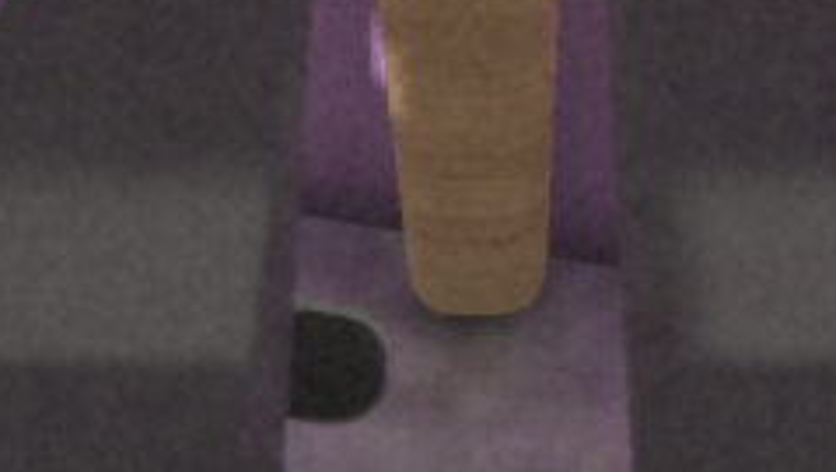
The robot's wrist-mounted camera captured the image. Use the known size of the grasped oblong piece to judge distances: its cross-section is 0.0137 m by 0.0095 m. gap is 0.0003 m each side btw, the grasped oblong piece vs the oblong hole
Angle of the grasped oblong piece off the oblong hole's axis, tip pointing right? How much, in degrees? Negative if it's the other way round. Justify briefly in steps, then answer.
Tip at (477, 267)
30 mm back along its center line: (471, 110)
If it were straight, that would be at (490, 117)
The difference has a component of 18.5 px left
At about 11.89 px/mm, that's 18.5 / 11.89 = 1.6 mm
Its tail end leans asin(1.6 / 30) = 3° that way, so its tip points right
Answer: +3
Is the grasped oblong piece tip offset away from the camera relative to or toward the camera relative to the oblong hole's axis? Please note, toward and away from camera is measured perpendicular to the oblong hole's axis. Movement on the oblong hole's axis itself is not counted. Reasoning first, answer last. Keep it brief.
Tip at (477, 267), oblong hole at (314, 360)
Gap along the axis ≈ 3.7 mm
Pushed straight in, it lands at (475, 282)
Its miss has a component of 72.4 px away from the camera
Scale that way ≈ 9.93 px/mm
Offset = 72.4 / 9.93 = 7.3 mm
Answer: away
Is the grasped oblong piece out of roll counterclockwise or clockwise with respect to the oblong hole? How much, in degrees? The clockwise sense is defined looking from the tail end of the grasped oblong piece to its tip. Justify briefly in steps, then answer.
Across its tip, its midline runs from (409, 268) to (544, 266)
Matched to the oblong hole, that would run from (410, 257) to (544, 277)
So it's rolled about 9° counterclockwise
Answer: 9 degrees counterclockwise
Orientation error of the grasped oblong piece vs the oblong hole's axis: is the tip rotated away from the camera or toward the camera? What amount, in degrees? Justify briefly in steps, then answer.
If it were straight, the grasped oblong piece would be seen about 24° from end-on
It's seen about 25° from end-on
Its tail end leans 25 - 24 = 1° away from the camera, so its tip points toward the camera
Answer: 1 degree toward
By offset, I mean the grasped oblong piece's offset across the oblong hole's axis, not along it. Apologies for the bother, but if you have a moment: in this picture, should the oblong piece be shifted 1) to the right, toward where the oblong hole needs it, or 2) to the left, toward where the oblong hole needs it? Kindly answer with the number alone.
2
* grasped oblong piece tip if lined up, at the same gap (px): (312, 346)
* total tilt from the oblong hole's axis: 3 degrees
